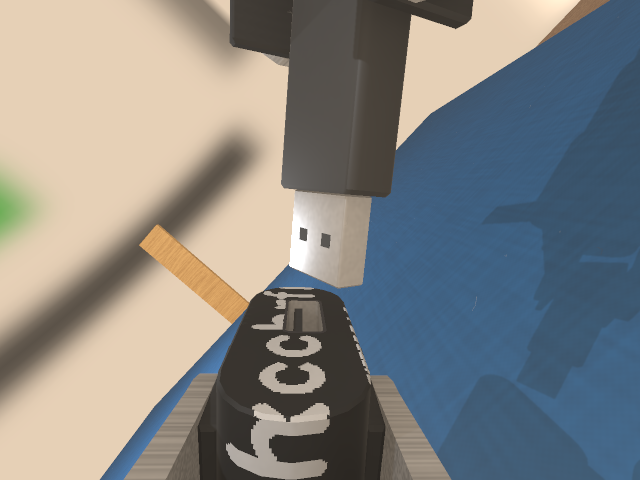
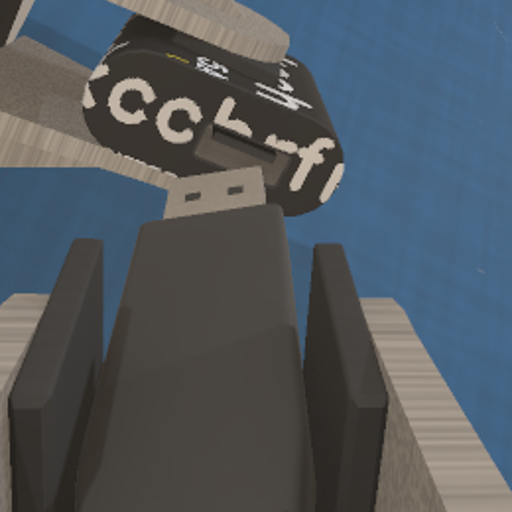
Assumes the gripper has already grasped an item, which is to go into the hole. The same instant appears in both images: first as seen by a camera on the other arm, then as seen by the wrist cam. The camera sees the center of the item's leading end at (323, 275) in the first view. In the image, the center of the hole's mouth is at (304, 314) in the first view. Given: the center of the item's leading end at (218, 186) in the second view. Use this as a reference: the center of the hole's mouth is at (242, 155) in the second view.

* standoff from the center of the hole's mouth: 6.9 mm
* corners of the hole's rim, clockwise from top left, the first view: (288, 300), (318, 301), (323, 332), (285, 331)
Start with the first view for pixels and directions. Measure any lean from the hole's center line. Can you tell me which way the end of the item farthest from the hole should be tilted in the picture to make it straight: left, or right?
Left
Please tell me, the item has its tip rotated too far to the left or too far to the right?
Too far to the left.
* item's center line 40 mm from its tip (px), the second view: (200, 453)
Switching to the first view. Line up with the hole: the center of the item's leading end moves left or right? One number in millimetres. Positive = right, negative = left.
-2.6
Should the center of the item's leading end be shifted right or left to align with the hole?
left
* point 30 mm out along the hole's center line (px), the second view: (248, 283)
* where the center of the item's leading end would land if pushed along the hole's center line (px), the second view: (219, 164)
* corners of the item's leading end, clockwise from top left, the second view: (170, 178), (260, 164), (265, 194), (176, 208)
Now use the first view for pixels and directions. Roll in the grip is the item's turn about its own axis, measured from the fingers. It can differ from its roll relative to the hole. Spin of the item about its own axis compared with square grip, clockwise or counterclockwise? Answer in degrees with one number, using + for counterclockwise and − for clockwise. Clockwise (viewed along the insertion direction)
12
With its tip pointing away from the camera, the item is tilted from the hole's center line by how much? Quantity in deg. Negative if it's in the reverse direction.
0
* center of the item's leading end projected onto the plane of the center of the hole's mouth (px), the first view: (321, 320)
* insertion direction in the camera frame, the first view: [-0.04, 0.99, 0.15]
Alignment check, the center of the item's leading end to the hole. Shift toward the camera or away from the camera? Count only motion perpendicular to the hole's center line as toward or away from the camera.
away
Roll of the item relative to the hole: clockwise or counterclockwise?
counterclockwise
